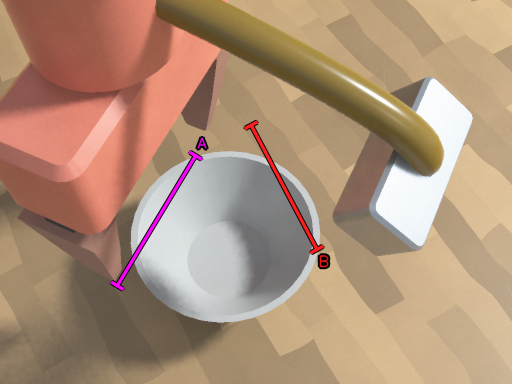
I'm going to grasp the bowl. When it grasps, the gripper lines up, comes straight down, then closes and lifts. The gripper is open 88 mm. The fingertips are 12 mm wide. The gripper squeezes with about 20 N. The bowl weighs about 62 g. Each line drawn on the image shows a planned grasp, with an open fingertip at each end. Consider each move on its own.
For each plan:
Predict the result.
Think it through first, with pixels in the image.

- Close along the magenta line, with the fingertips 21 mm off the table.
Open fingertips: [117, 285] and [195, 155]
Way in: clear.
The fingers overlap it by 18 mm from their tips.
They meet a corner or a slope.
That's too steep for friction to hold.
Answer: It slips out as the fingers close.

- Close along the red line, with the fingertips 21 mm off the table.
Open fingertips: [251, 125] and [317, 249]
Way in: a finger hits the bowl at [318, 245].
Answer: A finger hits the bowl on the way in.
